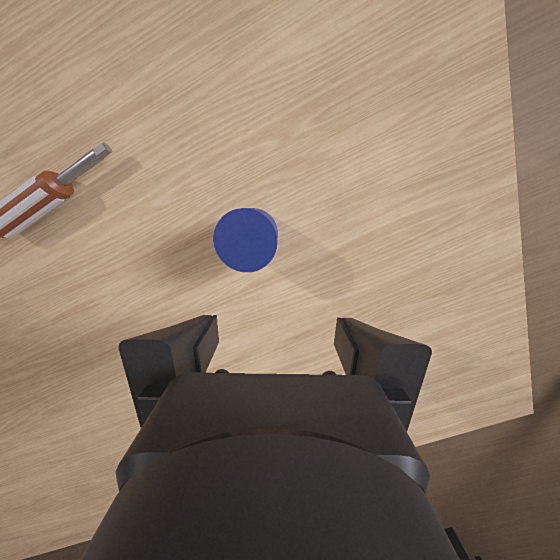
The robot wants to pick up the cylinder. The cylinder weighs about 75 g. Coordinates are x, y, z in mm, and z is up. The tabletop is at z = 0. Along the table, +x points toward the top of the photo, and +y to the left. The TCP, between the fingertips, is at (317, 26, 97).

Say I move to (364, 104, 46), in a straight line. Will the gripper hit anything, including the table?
Yes.

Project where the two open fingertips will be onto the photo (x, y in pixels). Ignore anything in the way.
(120, 232) and (212, 234)

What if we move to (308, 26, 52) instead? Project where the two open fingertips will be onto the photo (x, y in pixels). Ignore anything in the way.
(235, 306) and (319, 308)

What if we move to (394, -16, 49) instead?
(290, 186) and (389, 189)
